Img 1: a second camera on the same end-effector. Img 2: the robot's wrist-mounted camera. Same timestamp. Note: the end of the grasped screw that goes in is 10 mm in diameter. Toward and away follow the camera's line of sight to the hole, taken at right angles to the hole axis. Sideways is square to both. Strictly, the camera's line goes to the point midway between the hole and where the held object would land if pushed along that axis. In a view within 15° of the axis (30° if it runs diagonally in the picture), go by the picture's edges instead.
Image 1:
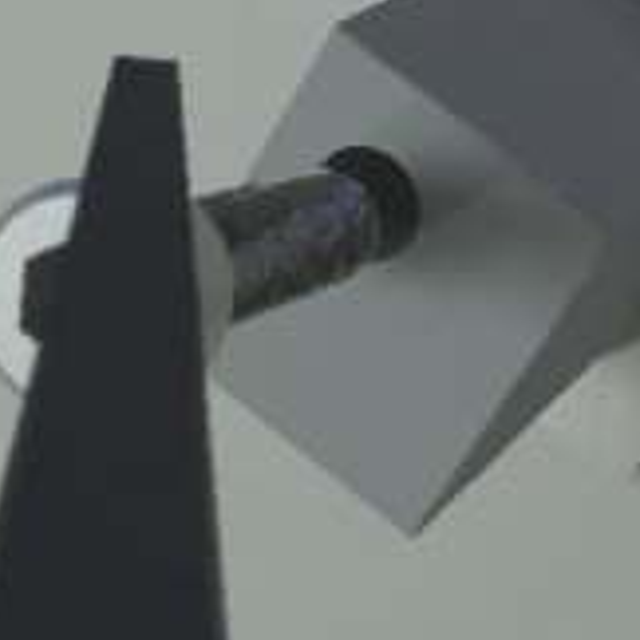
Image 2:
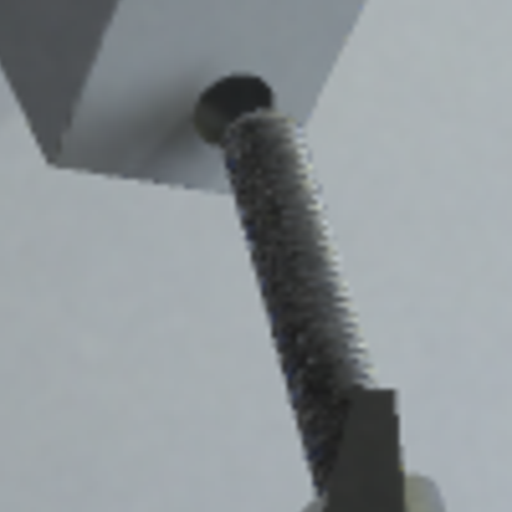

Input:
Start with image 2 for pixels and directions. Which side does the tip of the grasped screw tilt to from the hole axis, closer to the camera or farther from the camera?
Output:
Closer

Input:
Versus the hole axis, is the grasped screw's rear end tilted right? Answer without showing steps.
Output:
No
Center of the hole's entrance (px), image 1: (364, 204)
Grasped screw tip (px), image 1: (323, 227)
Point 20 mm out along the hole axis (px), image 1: (261, 274)
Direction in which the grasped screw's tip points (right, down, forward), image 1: [0.27, -0.04, 0.96]
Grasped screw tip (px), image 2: (260, 136)
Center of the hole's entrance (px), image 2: (234, 111)
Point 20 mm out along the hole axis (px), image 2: (297, 210)
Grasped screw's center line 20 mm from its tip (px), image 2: (299, 272)
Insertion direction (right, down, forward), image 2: [-0.44, -0.67, 0.60]
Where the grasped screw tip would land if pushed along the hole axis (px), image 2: (241, 106)
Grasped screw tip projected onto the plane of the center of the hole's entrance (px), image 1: (354, 206)

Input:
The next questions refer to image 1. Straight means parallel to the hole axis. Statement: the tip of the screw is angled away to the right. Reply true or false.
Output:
false

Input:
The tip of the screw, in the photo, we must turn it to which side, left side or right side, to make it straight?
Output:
right
